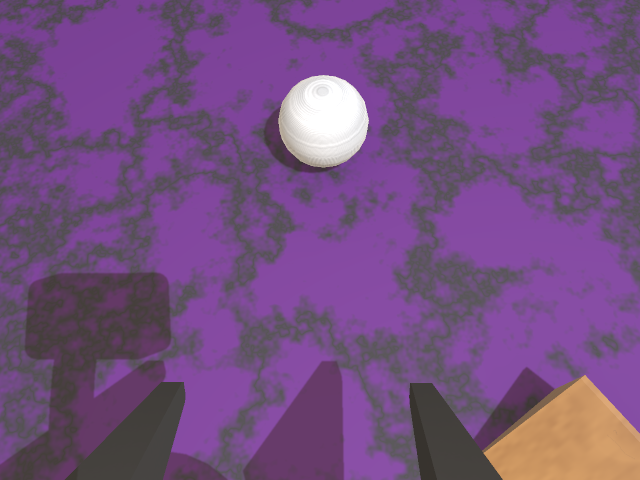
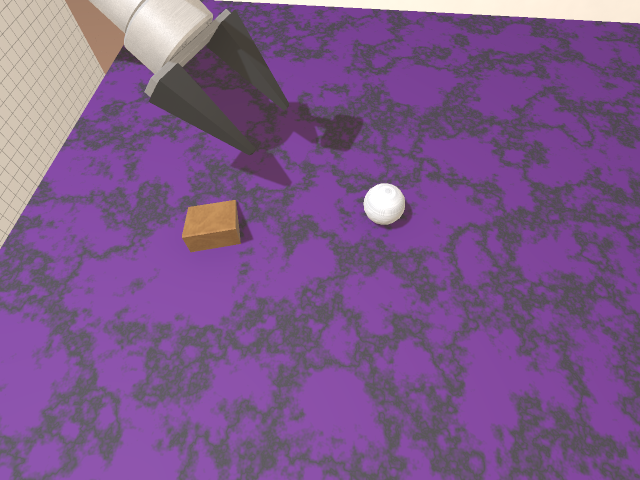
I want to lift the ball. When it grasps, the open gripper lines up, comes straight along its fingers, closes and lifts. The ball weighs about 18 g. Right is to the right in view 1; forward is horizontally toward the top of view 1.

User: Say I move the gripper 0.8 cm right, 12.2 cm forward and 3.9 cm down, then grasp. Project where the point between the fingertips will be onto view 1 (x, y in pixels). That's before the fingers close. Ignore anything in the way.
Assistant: (326, 115)

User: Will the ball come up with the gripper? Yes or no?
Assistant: Yes

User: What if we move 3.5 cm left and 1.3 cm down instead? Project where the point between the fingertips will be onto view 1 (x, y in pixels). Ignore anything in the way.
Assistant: (178, 397)

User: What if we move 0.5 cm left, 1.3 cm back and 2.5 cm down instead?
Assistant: (284, 448)

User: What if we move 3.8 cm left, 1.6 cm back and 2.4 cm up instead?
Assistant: (109, 448)

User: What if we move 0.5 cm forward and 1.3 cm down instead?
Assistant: (299, 380)

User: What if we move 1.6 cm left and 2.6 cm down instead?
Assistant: (250, 404)

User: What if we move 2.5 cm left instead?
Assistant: (201, 389)

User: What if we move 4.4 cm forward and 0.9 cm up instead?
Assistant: (297, 228)
